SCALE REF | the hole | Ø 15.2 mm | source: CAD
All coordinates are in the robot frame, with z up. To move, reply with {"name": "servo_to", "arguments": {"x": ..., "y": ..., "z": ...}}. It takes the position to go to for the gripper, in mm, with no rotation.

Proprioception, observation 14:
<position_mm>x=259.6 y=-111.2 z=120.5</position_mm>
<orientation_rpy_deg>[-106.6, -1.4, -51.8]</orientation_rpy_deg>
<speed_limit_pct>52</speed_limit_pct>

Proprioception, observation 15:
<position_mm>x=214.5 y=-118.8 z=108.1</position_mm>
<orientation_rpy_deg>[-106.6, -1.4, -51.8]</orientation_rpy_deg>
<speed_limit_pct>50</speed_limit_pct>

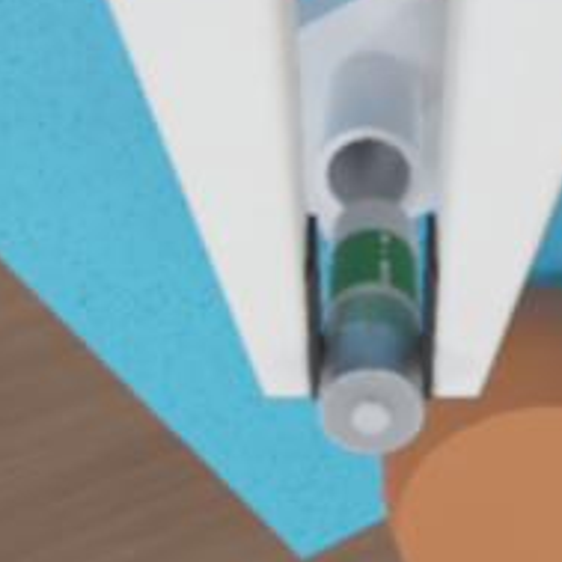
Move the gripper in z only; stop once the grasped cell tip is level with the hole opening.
{"name": "servo_to", "arguments": {"x": 214.5, "y": -118.8, "z": 91.9}}
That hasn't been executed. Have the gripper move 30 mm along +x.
{"name": "servo_to", "arguments": {"x": 244.5, "y": -118.8, "z": 108.1}}
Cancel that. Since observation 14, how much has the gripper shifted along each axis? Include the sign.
x=-45.1 y=-7.6 z=-12.4
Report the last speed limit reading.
50%
